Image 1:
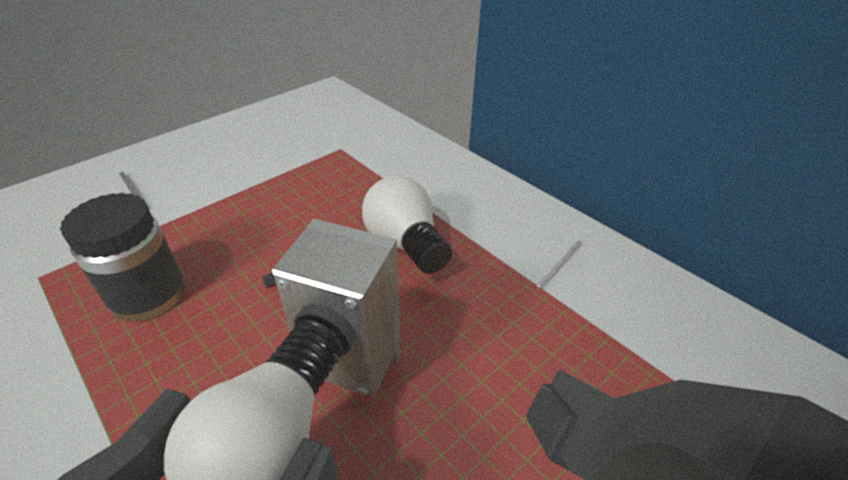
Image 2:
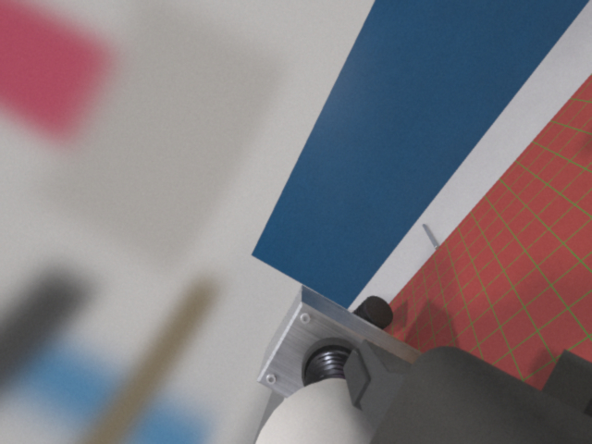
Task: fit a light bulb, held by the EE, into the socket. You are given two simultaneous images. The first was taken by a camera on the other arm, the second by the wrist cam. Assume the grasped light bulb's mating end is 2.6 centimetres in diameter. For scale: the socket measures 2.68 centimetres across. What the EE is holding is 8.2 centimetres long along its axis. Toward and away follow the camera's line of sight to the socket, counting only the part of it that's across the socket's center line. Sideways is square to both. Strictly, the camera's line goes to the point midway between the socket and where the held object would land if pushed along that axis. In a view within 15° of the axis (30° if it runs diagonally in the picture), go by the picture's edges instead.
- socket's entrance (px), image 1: [321, 335]
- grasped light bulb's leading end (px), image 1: [319, 338]
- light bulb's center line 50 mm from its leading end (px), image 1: [251, 432]
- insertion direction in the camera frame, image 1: [0.34, -0.64, 0.69]
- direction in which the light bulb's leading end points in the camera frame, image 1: [0.39, -0.60, 0.70]
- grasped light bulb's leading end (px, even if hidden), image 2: [334, 376]
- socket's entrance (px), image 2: [333, 374]
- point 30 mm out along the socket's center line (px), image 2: [341, 414]
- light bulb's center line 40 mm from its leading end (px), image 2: [338, 440]
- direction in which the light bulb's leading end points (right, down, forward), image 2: [0.09, -0.03, 1.00]
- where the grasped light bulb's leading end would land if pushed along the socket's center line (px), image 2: [334, 374]
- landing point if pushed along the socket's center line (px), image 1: [321, 335]
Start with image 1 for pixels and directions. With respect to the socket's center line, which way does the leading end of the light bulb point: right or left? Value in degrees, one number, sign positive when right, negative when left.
4
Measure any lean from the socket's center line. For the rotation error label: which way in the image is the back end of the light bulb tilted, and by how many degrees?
Left, 4°
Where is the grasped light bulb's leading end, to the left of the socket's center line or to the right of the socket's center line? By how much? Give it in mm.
0 mm
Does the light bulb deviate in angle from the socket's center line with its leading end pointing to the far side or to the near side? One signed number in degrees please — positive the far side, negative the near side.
1
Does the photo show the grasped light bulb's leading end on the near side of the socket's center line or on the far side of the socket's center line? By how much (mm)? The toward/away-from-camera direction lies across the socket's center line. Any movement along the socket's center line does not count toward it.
0 mm
